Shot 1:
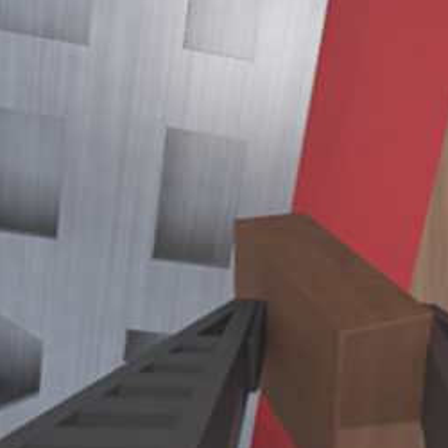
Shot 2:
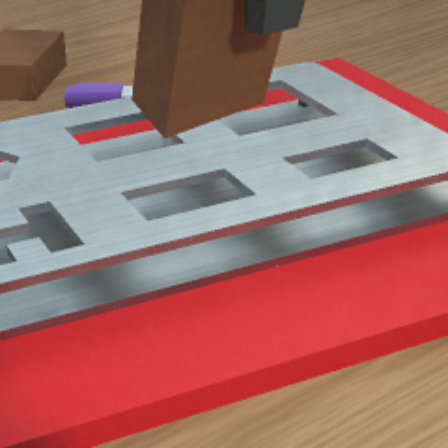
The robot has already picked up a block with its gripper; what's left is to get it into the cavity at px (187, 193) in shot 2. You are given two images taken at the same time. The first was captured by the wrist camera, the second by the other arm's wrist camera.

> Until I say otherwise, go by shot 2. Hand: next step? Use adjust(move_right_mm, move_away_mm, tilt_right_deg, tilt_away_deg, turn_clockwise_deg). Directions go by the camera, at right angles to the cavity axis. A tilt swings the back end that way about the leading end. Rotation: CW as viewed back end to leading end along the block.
adjust(-2.5, 18.7, -8, 18, 9)
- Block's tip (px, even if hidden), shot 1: (268, 281)
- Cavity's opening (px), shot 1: (199, 200)
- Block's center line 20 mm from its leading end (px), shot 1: (306, 325)
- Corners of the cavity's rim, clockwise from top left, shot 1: (166, 126), (249, 140), (229, 269), (151, 259)
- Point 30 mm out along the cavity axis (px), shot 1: (186, 238)
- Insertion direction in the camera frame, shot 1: [-0.12, -0.28, 0.95]
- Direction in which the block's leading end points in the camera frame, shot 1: [-0.45, -0.32, 0.84]
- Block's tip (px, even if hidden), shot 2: (198, 103)
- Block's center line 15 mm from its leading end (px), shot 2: (208, 48)
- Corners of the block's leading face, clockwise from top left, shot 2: (133, 101), (228, 69), (261, 104), (164, 138)
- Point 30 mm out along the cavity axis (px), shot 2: (188, 86)
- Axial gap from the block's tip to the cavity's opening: 32.5 mm
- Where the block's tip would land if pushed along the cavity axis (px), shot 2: (196, 224)
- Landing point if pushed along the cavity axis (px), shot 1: (266, 233)
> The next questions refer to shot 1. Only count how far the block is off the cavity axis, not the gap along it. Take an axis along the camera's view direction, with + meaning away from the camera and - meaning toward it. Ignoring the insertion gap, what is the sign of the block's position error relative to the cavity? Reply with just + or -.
+
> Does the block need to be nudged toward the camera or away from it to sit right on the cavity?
Toward it
